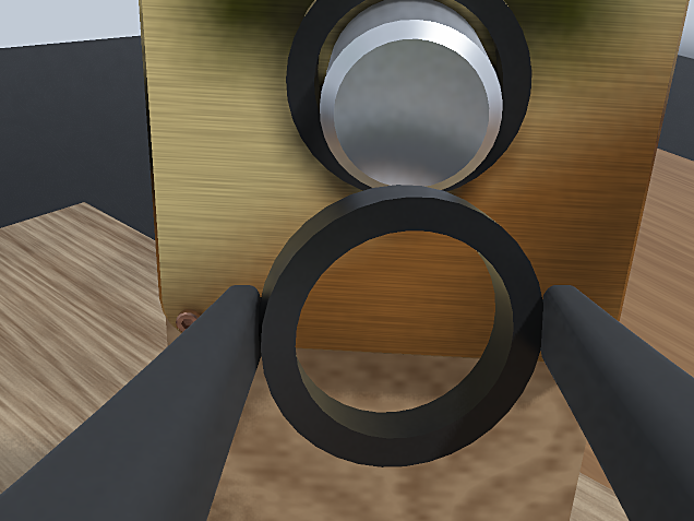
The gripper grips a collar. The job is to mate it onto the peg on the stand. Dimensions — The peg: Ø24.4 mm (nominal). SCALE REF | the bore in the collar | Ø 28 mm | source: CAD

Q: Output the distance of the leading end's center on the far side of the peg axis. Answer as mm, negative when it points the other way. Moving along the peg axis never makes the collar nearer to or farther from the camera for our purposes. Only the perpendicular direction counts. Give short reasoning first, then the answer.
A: Leading end at (395, 317), peg at (411, 116)
Gap along the axis ≈ 9.9 mm
Pushed straight on, it lands at (394, 280)
Its miss has a component of 162.5 px farther from the camera
Scale that way ≈ 6.62 px/mm
Offset = 162.5 / 6.62 = 24.5 mm
So: 24.5

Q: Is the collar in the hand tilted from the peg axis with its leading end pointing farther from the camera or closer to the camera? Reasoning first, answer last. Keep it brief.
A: Leading end at (395, 317)
10 mm back along its center line: (413, 349)
If it were straight, that would be at (396, 361)
The difference has a component of 10.4 px closer to the camera
At about 6.86 px/mm, that's 10.4 / 6.86 = 1.5 mm
Its rear end leans asin(1.5 / 10) = 9° that way, so its leading end points farther from the camera
So: farther

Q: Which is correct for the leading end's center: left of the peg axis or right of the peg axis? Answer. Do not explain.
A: left

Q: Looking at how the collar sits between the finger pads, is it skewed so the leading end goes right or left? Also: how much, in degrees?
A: left, 11°
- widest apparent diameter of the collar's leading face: 272 px
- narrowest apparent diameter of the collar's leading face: 246 px
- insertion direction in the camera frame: [0.02, -0.42, 0.91]
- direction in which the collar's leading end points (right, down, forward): [-0.19, -0.26, 0.95]
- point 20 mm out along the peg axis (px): (416, 173)
